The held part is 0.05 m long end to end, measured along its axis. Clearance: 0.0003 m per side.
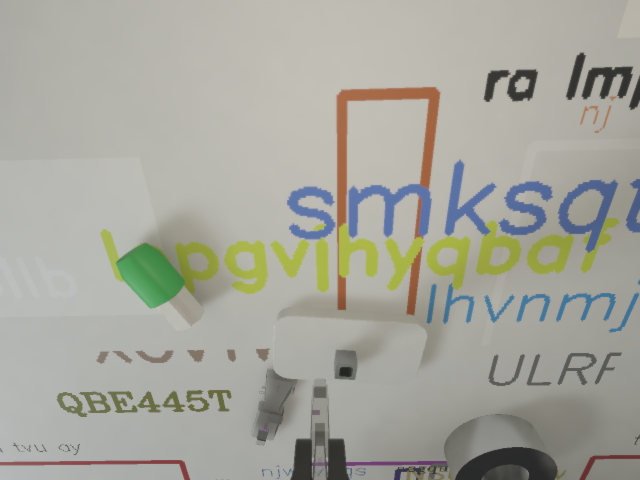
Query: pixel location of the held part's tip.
(320, 382)
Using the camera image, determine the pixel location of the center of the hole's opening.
(345, 371)
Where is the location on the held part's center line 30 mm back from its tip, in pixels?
(320, 452)
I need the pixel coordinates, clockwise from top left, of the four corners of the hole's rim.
(340, 366), (353, 367), (351, 377), (338, 376)
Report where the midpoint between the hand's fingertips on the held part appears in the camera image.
(319, 445)
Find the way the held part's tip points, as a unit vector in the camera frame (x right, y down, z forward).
[0.00, -0.38, 0.92]
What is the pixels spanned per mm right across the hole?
2.4
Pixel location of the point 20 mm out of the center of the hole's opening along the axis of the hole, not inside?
(349, 414)
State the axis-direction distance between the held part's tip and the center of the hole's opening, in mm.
7 mm
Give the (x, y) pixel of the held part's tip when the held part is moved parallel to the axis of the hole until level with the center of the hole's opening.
(320, 369)
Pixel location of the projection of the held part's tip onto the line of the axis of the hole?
(346, 384)
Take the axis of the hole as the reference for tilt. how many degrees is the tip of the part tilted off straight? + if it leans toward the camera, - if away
-3°
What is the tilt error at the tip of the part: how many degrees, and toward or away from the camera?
3° away from the camera
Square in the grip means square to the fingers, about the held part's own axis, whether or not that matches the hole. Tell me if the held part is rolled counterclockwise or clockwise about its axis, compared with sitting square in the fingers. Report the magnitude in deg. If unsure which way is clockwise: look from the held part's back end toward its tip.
Unclear from this view: probably between 13 degrees clockwise and 15 degrees counterclockwise. I'd look again from closer, or from another side.
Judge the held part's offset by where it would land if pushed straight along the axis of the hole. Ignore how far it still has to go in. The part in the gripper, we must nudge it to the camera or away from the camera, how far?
Away from the camera, 2 mm.
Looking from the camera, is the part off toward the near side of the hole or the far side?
Near side
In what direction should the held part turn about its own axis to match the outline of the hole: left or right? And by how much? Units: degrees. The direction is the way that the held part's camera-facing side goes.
Can't tell exactly from this view: somewhere between 16 degrees left and 12 degrees right. A closer look or another angle would help.
